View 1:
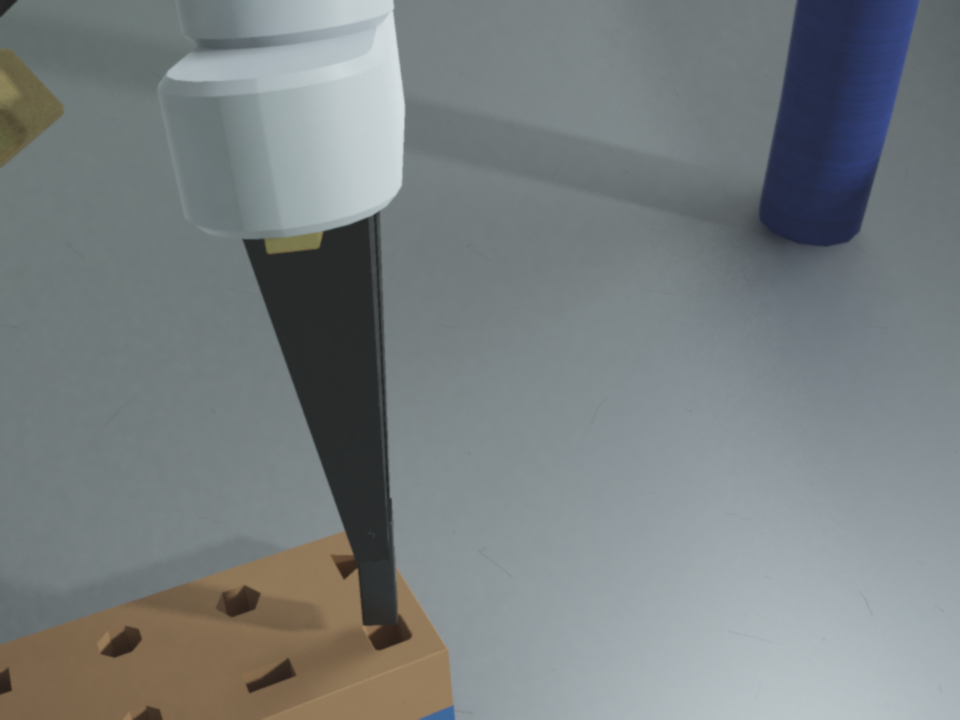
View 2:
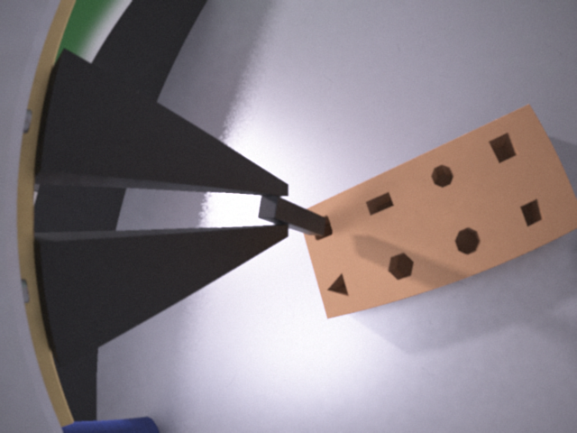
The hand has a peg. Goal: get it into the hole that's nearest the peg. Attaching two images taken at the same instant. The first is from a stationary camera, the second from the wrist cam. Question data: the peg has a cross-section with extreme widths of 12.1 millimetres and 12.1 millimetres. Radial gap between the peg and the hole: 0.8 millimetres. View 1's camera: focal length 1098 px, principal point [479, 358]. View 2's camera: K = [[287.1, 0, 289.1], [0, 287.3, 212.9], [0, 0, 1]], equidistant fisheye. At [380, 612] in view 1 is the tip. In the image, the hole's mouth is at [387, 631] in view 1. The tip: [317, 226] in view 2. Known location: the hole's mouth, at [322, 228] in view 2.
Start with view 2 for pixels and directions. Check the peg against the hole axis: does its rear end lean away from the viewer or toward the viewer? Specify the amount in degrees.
Away, 3.6°

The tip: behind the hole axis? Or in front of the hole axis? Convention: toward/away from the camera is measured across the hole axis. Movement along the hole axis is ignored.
In front

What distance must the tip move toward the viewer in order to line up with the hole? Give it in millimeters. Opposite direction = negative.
-1.5

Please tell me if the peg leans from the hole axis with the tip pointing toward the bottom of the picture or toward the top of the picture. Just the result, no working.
Down

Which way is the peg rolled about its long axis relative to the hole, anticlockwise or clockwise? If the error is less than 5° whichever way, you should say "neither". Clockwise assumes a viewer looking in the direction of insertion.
Clockwise

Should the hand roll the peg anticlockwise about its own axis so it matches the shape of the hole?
Yes

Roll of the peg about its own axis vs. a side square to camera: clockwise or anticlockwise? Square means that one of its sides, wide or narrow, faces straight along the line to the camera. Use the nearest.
Anticlockwise
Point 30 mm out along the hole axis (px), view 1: [379, 566]
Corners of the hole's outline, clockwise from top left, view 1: [362, 625], [398, 612], [413, 637], [376, 651]
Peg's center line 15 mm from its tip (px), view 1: [378, 583]
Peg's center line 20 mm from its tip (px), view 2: [299, 219]
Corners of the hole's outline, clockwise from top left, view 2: [310, 222], [327, 215], [333, 234], [316, 241]
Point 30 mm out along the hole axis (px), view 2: [298, 224]
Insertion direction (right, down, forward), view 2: [0.56, 0.11, 0.82]
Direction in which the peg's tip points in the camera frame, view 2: [0.58, 0.23, 0.78]
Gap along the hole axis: 10.0 mm
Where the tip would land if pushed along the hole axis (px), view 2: [324, 227]
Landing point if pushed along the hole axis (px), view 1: [383, 633]

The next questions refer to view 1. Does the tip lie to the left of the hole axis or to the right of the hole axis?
Left

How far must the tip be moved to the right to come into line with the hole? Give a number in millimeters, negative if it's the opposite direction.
1.6
